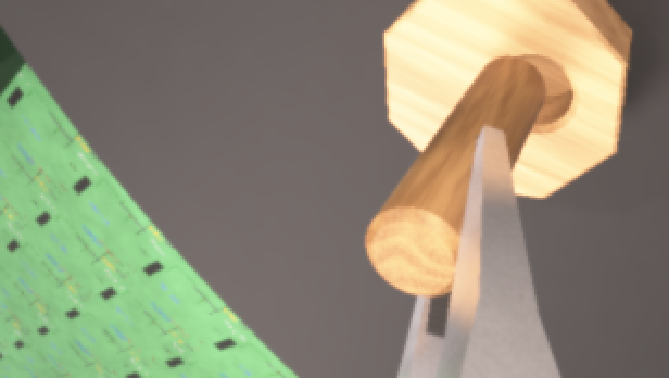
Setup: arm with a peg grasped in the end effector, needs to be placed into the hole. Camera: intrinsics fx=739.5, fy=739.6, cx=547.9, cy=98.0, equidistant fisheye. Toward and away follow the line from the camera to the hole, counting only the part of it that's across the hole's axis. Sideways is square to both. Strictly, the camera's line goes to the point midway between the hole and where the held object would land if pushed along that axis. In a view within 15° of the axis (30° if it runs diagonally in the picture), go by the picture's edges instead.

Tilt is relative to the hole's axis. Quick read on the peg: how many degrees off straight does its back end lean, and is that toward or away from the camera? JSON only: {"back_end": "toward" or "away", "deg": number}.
{"back_end": "toward", "deg": 6}
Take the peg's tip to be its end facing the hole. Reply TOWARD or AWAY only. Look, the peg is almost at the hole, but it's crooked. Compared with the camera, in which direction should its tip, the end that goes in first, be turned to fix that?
TOWARD
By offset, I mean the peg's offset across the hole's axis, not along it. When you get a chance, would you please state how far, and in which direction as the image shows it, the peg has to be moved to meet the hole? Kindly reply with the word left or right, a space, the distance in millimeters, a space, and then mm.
right 7.0 mm
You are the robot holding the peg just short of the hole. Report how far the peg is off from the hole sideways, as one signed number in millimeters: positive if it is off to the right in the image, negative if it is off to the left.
-7.0 mm
